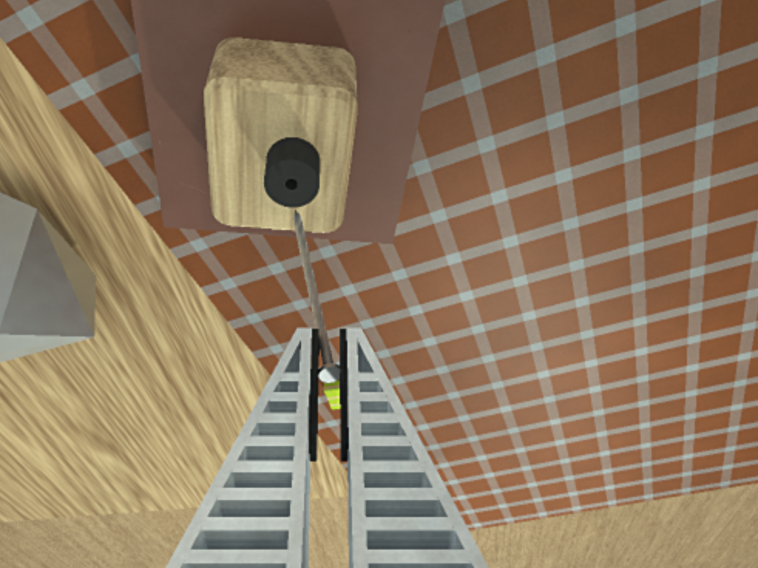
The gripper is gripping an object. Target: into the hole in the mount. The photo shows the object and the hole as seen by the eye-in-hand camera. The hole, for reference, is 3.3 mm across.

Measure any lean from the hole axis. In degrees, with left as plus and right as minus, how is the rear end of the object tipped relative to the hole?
-9.1°
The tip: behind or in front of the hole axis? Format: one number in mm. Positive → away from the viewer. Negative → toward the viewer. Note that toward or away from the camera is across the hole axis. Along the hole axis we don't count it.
+4.1
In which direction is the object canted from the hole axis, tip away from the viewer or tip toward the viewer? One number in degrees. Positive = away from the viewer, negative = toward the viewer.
+3.3
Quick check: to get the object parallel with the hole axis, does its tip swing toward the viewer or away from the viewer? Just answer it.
Toward
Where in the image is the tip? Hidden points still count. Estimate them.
[295, 210]
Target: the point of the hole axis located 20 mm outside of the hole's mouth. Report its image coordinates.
[287, 233]
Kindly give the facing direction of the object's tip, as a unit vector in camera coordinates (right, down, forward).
[-0.16, -0.72, 0.67]
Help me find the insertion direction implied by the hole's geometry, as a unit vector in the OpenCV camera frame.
[0.00, -0.76, 0.65]
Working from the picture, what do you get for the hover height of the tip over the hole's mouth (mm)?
5.4
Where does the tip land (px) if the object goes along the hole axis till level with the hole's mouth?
[296, 198]
